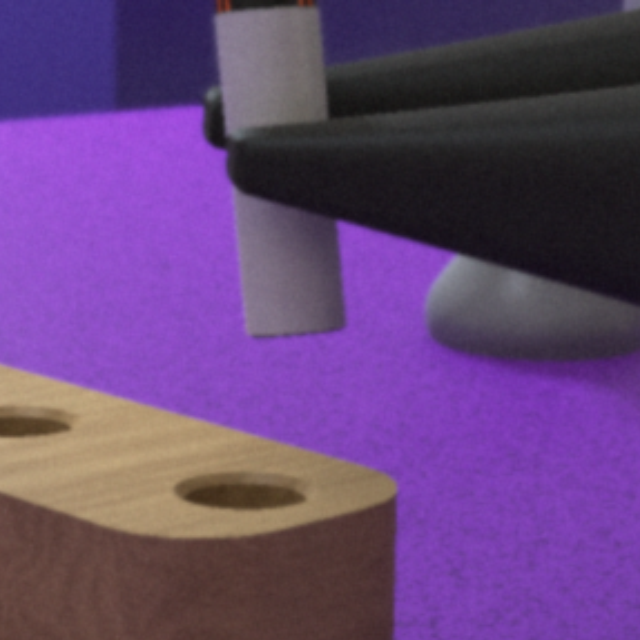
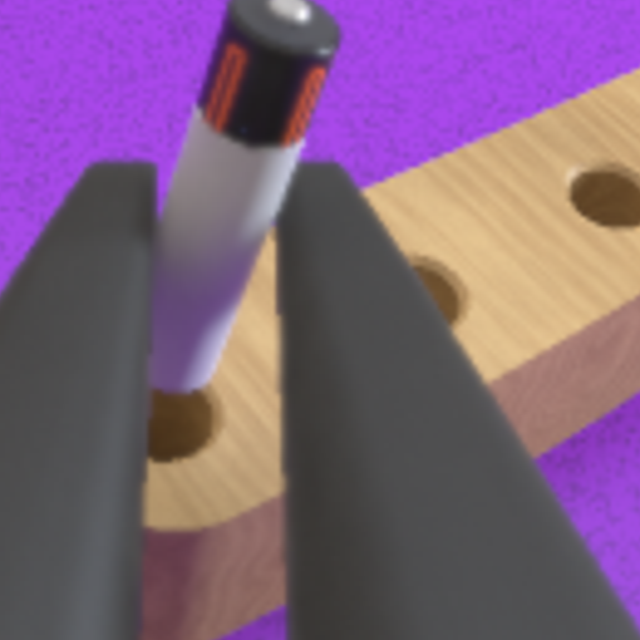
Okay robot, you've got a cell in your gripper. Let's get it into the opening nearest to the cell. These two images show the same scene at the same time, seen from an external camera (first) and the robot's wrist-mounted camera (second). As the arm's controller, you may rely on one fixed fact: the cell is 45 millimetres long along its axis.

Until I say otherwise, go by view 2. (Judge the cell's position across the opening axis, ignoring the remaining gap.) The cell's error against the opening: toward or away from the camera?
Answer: Toward
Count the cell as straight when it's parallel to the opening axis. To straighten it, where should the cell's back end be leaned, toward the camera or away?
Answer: It should be leaned toward the camera.
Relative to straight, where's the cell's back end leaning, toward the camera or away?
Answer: It's leaning away from the camera.
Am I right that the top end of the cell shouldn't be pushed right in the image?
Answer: Yes
